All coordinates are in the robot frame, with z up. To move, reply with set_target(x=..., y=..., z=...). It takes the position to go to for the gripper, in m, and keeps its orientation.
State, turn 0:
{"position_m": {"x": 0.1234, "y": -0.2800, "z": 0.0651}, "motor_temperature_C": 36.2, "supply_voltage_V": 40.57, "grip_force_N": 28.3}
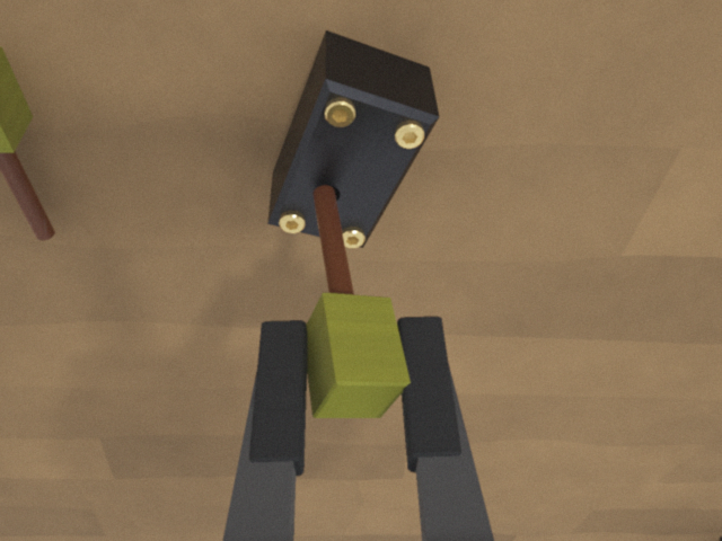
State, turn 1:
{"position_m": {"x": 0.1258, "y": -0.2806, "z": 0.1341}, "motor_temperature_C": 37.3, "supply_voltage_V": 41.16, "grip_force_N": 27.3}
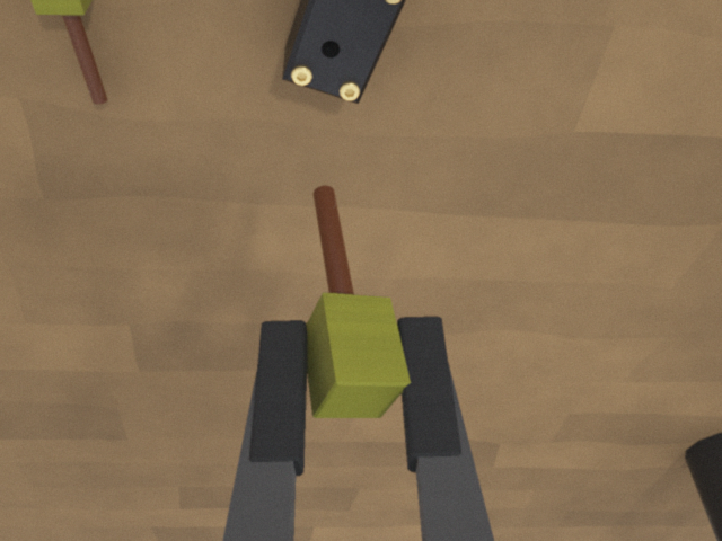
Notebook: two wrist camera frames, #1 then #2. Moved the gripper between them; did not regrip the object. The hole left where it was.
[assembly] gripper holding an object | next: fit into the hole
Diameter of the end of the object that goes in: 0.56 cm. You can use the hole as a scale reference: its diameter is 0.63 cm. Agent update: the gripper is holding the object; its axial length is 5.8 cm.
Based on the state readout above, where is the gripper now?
{"x": 0.1258, "y": -0.2806, "z": 0.1341}

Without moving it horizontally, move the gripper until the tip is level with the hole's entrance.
set_target(x=0.1258, y=-0.2806, z=0.0635)
